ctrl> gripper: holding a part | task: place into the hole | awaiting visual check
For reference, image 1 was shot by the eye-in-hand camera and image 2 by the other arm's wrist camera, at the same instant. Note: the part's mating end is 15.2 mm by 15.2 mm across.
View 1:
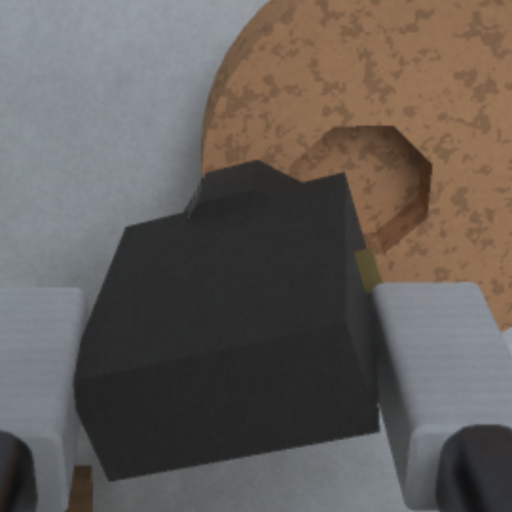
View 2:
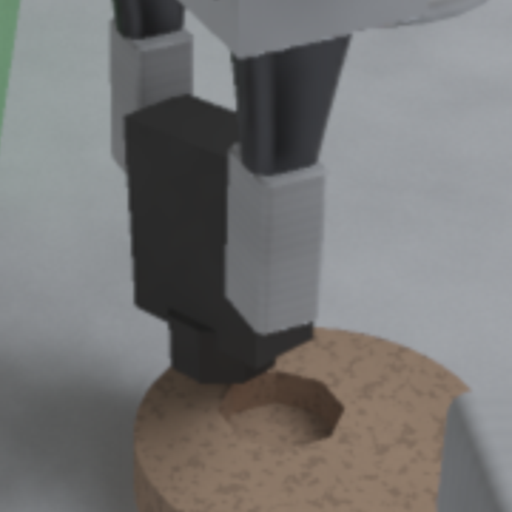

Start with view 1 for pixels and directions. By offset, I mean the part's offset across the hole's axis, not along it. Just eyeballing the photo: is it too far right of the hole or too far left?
It's too far left.
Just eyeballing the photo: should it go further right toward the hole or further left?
It should go further right.
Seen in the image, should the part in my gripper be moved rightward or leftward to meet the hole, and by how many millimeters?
Rightward, 13 mm
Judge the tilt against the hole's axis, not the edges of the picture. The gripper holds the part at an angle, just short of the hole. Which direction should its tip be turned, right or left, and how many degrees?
Left, 7 degrees
